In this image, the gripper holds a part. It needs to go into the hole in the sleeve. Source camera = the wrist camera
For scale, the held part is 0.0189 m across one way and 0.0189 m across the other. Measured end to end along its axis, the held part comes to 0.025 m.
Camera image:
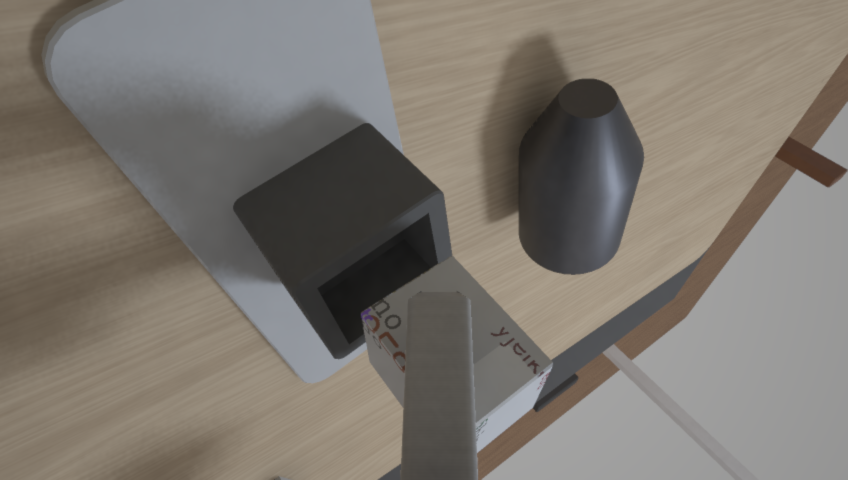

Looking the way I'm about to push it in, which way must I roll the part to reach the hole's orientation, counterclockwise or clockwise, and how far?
Counterclockwise, 7°.
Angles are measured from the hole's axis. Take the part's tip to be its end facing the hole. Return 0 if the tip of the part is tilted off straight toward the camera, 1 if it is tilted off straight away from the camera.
0
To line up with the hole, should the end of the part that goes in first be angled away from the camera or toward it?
away
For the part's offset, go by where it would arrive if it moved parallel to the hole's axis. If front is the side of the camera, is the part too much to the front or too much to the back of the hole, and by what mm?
Too much to the back, 1.7 mm.
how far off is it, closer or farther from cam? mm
farther, 1.7 mm
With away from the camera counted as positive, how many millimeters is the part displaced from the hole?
1.7 mm
